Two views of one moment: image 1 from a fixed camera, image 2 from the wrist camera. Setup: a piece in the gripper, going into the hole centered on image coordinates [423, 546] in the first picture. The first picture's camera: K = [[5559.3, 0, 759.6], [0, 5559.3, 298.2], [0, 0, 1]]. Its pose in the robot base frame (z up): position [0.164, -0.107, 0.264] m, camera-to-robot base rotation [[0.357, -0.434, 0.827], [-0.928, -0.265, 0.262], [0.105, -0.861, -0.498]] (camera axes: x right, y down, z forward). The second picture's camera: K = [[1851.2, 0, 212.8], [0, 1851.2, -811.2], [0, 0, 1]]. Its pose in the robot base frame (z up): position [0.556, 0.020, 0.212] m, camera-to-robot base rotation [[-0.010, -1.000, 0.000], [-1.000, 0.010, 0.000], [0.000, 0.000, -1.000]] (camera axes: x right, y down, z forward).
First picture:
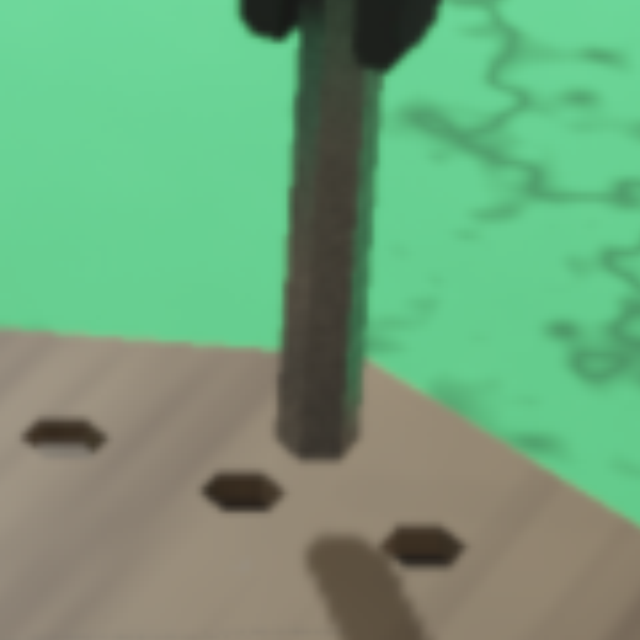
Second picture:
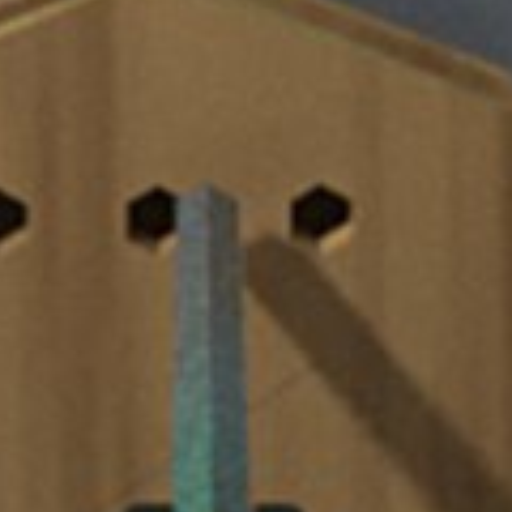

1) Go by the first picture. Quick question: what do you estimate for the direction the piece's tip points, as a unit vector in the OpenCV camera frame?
[-0.09, 0.83, 0.55]
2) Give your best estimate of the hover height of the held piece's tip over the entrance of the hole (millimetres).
3.9
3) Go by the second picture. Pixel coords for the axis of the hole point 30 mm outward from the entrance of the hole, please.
(346, 460)
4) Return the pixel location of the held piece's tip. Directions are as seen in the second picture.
(207, 214)
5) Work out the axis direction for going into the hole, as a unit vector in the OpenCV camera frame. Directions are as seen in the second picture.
[0.00, 0.00, 1.00]
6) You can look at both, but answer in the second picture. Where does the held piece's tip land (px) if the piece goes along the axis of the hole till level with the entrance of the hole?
(207, 189)
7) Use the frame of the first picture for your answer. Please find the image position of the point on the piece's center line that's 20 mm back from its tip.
(331, 203)
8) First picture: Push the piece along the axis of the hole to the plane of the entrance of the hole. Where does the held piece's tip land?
(313, 490)
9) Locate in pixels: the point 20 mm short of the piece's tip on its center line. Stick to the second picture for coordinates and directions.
(209, 382)
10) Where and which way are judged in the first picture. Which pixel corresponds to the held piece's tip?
(316, 443)
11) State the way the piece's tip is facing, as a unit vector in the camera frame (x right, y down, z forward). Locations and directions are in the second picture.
[-0.01, -0.06, 1.00]
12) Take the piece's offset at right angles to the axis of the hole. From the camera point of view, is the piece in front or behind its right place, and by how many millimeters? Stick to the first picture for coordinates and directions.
Behind, 6.1 mm
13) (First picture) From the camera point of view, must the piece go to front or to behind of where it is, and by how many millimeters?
To front, 6.1 mm
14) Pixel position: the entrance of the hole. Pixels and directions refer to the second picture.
(321, 219)
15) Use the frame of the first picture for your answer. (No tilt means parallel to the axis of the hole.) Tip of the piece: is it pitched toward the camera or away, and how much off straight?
Away, 3.3°
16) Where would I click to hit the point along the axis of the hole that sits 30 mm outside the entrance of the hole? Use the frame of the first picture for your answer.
(456, 170)
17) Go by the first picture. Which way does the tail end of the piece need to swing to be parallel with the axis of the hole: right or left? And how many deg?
0.6° right
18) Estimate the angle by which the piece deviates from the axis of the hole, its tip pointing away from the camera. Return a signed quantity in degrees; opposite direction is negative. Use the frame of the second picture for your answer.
-3.3
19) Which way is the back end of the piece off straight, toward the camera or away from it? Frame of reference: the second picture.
Away from the camera, by 3.3°.
